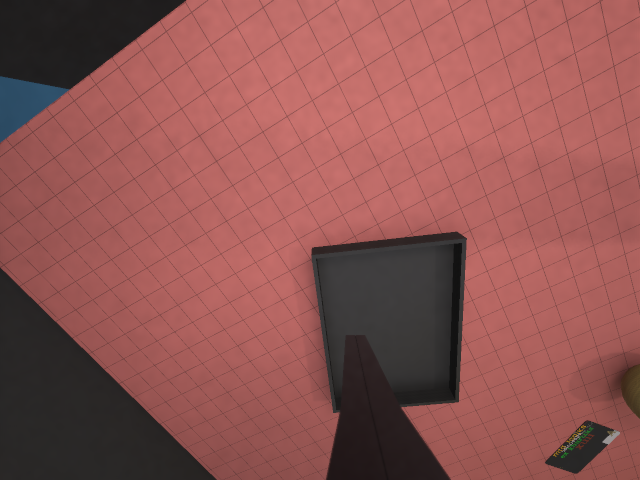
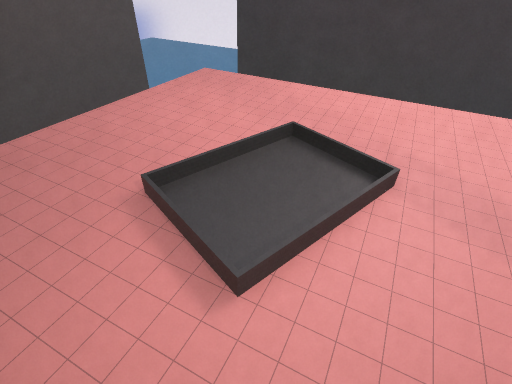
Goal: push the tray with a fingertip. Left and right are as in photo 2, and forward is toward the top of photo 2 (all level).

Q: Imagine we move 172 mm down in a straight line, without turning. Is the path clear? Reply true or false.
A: true
